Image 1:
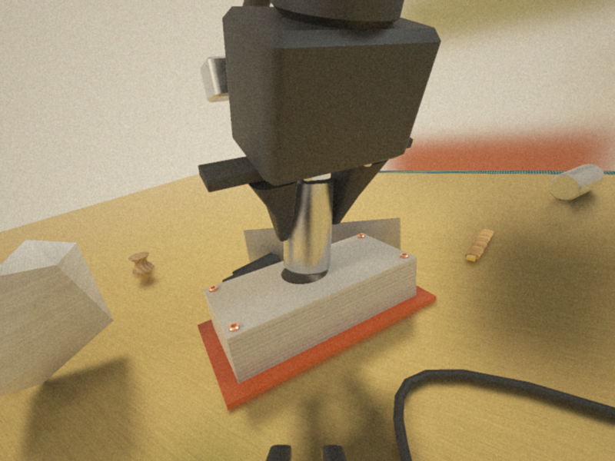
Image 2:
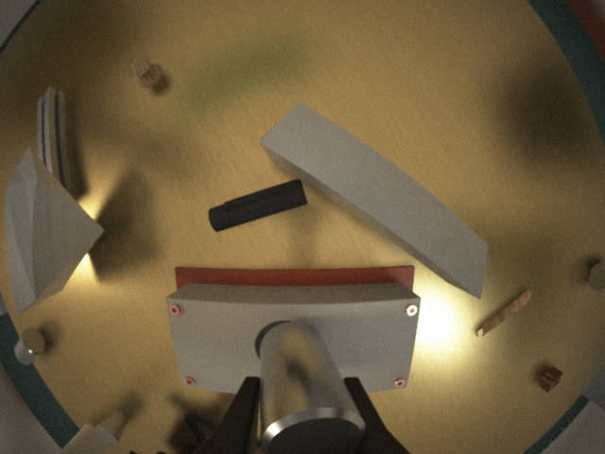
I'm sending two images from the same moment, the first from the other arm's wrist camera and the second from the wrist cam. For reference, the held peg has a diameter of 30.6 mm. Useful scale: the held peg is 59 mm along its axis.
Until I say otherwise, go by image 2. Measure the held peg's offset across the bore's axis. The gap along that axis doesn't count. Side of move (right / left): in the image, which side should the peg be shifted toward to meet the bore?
Left
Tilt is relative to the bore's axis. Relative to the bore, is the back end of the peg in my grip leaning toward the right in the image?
Yes
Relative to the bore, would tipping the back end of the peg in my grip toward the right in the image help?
No
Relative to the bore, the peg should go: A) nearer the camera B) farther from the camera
B
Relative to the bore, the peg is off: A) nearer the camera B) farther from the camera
A
